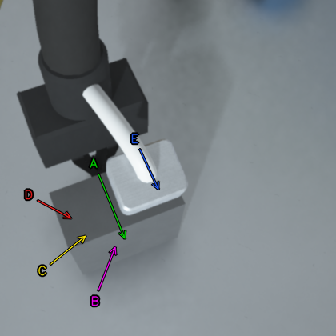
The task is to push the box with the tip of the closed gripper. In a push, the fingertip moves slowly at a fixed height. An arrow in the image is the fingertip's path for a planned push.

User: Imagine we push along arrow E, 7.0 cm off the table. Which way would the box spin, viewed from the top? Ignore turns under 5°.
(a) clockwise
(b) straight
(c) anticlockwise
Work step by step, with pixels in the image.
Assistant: The push goes from [139, 149] to [158, 188].
In the image, it goes mostly down.
The center of mass is at [119, 217]. Projected to the push's height, it's at [118, 209].
The push's line passes right of the center of mass.
Pushing down, right of the center of mass, turns it clockwise.
Answer: a
